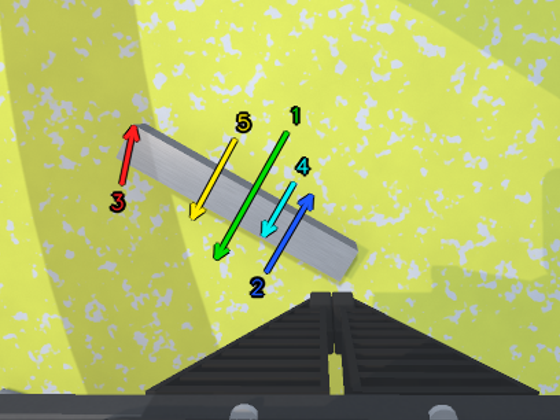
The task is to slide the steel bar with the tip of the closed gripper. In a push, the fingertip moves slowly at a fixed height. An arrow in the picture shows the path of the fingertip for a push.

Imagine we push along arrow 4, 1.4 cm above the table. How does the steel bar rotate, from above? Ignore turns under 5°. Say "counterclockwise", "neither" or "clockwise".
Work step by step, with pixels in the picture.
The push goes from (293, 183) to (264, 234).
In the picture, it goes mostly down.
The center of mass is at (241, 202).
The push's line passes right of the center of mass.
Pushing down, right of the center of mass, turns it clockwise.
Answer: clockwise
